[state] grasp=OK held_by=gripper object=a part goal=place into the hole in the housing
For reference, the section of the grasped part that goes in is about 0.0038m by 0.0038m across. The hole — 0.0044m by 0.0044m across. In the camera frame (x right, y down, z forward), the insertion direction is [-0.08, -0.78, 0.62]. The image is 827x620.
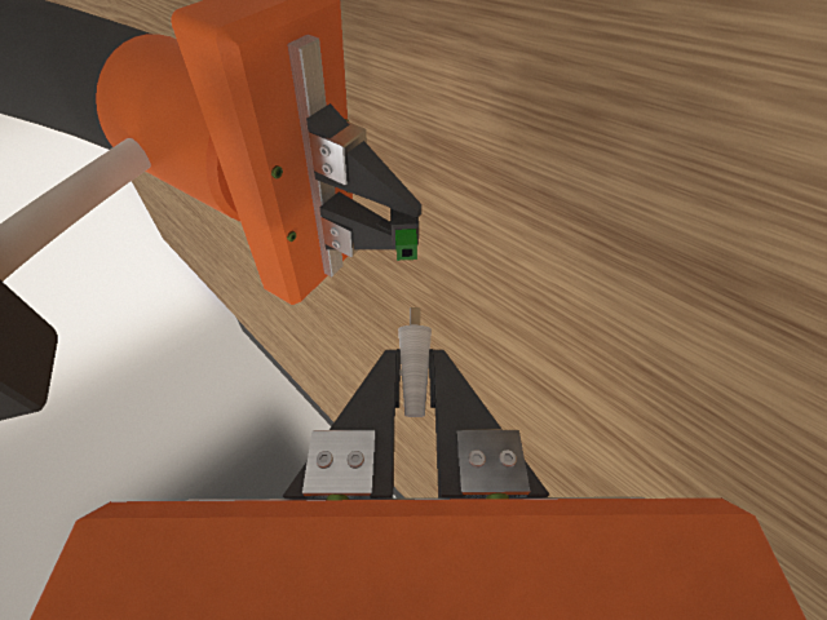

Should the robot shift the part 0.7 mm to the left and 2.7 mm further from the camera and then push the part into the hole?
Not yet. That move goes the wrong way. Swing the part's back end 5° to the right, pivoting on its tip. Shift the part 0.7 mm to the left and 2.7 mm nearer to the camera. Then guide it straight in.

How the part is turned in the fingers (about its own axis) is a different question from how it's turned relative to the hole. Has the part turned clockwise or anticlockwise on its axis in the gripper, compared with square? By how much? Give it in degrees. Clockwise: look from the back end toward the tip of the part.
Can't tell exactly from this view: probably between 23° clockwise and 20° anticlockwise. A closer look or another angle would help.

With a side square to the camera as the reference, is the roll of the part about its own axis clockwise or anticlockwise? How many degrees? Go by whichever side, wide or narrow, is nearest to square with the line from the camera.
Hard to tell from this view: probably between 30° clockwise and 13° anticlockwise. A closer look or another angle would help.
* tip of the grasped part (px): (415, 310)
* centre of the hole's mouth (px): (407, 252)
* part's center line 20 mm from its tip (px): (414, 359)
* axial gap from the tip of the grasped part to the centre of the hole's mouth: 27.0 mm
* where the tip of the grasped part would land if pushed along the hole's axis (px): (409, 257)
